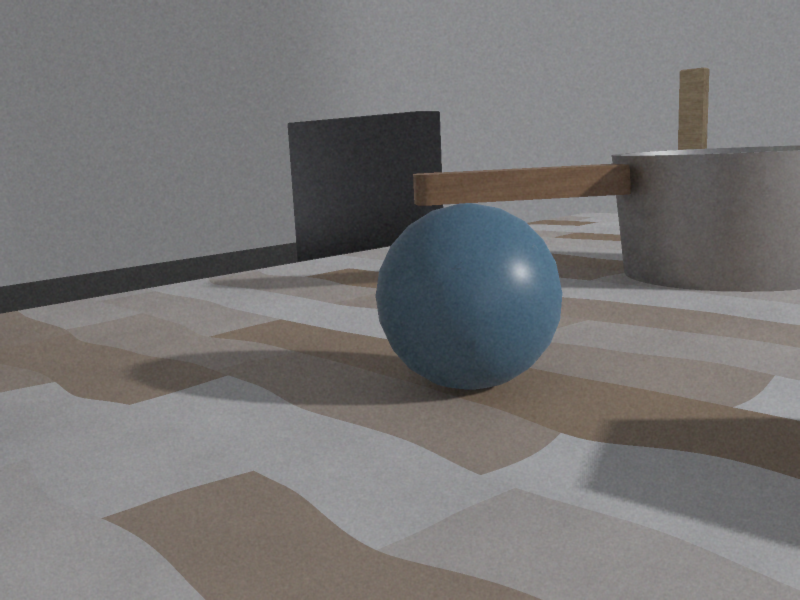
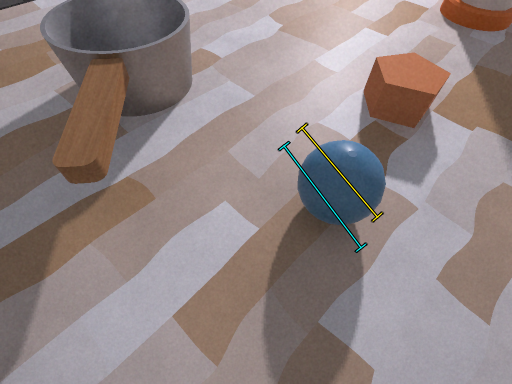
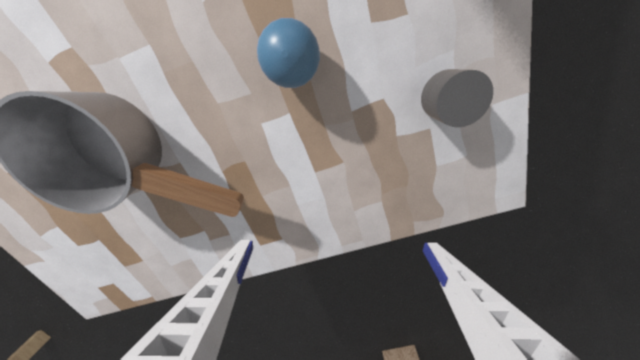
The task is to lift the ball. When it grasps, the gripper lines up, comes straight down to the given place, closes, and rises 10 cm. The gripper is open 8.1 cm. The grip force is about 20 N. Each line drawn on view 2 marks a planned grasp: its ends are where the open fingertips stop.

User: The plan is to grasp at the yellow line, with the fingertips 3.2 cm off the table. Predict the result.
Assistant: It's held firmly, and lifts cleanly.

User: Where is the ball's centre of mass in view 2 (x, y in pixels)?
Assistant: (339, 182)
